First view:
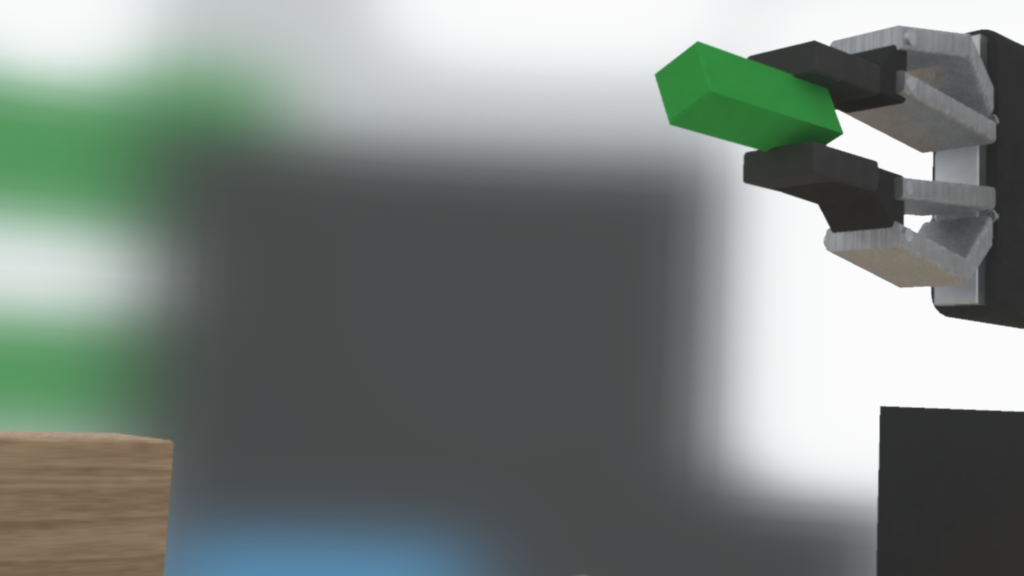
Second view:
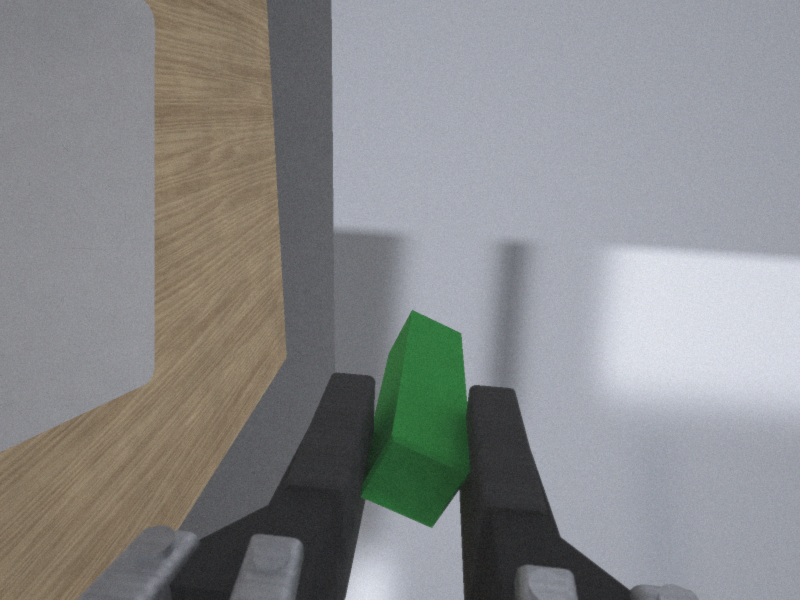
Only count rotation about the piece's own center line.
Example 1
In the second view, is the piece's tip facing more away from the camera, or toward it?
Away
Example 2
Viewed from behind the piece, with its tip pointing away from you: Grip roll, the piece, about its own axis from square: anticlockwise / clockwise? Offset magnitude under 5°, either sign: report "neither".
Clockwise
